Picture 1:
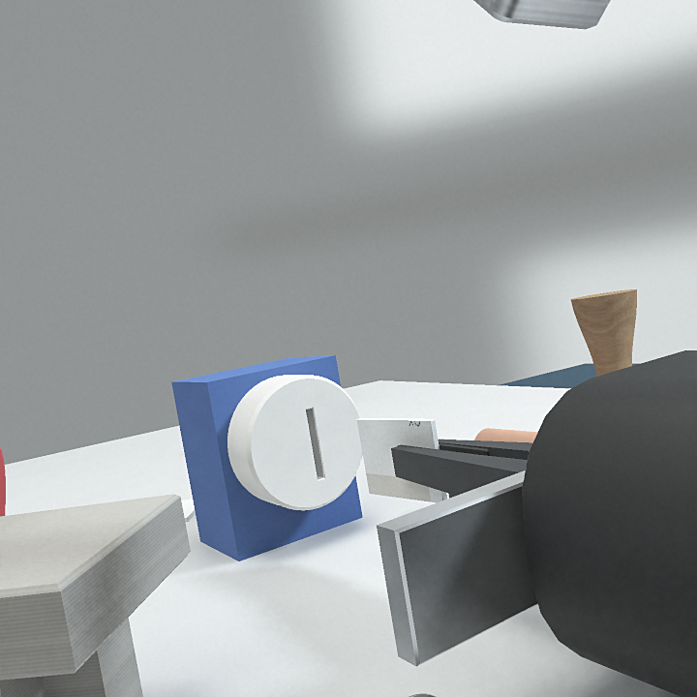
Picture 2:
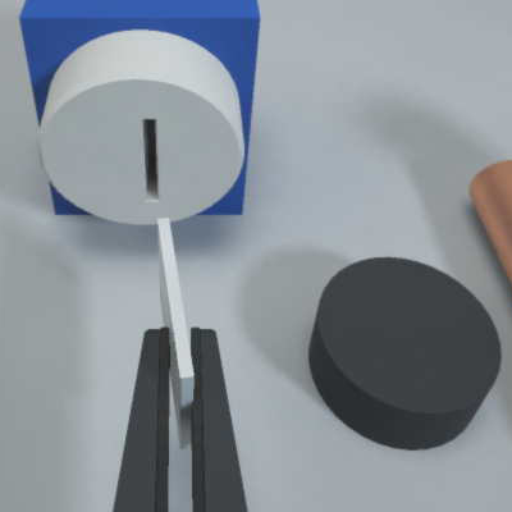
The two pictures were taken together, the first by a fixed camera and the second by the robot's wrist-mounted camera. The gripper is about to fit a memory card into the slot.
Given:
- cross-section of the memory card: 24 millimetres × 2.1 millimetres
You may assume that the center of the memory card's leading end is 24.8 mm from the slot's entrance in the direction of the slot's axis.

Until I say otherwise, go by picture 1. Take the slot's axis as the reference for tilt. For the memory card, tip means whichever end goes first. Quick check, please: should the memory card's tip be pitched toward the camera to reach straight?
No
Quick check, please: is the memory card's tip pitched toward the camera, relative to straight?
Yes
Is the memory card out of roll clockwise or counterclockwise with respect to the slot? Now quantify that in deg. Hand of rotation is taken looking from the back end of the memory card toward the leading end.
0°
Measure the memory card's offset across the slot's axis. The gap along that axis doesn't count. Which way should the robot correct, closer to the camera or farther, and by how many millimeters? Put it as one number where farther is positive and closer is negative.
-4.2 mm
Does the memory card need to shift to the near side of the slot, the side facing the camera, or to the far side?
near
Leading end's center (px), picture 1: (365, 455)
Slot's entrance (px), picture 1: (315, 444)
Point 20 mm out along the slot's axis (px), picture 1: (346, 448)
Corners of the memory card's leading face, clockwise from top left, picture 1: (356, 419), (361, 417), (373, 491), (368, 493)
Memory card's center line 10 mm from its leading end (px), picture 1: (386, 457)
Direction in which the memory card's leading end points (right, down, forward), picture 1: [-0.63, 0.06, 0.77]
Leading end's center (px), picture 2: (164, 258)
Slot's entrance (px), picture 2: (150, 162)
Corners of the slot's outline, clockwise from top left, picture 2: (142, 120), (155, 120), (157, 200), (146, 200)
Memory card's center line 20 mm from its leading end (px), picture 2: (177, 349)
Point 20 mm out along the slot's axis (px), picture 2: (147, 231)
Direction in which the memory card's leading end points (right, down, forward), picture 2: [-0.13, -0.64, 0.76]
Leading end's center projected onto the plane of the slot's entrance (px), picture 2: (166, 171)
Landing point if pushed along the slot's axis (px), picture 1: (325, 449)
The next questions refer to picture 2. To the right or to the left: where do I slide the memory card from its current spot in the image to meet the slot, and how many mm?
To the left, 3.5 mm
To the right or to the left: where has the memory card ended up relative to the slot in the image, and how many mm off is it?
To the right, 3.5 mm
